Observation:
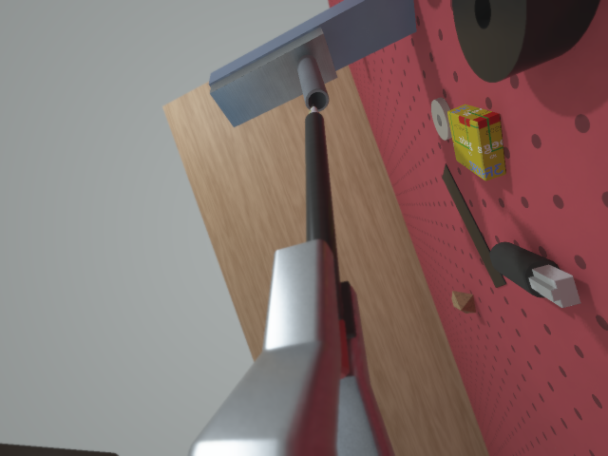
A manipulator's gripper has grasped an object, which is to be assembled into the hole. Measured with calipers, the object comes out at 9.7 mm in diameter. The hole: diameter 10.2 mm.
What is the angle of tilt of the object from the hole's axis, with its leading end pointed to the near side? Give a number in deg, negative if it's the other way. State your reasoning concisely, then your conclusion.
If it were straight, the object would be seen about 29° from end-on
It's seen about 25° from end-on
Its tail end leans 29 - 25 = 4° to the near side, so its leading end points to the far side
Final answer: -4
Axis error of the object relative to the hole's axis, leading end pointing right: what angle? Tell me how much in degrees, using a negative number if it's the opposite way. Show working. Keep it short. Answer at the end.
Leading end at (313, 104)
50 mm back along its center line: (316, 158)
If it were straight, that would be at (329, 162)
The difference has a component of 11.0 px left
At about 2.34 px/mm, that's 11.0 / 2.34 = 4.7 mm
Its tail end leans asin(4.7 / 50) = 5° that way, so its leading end points right
Final answer: 5
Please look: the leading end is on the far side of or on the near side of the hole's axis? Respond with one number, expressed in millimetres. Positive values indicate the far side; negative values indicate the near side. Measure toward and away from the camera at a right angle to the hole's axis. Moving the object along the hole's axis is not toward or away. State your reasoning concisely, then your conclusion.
Leading end at (313, 104), hole at (317, 101)
Gap along the axis ≈ 1.7 mm
Pushed straight in, it lands at (313, 102)
Its miss has a component of 0.1 px to the far side
Scale that way ≈ 1.74 px/mm
Offset = 0.1 / 1.74 = 0.1 mm
Final answer: 0.1
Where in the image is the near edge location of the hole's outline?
(314, 92)
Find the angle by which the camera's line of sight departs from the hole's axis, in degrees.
29
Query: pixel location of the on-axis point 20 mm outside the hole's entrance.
(323, 120)
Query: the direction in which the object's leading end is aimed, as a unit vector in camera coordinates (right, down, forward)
[0.00, -0.75, 0.66]
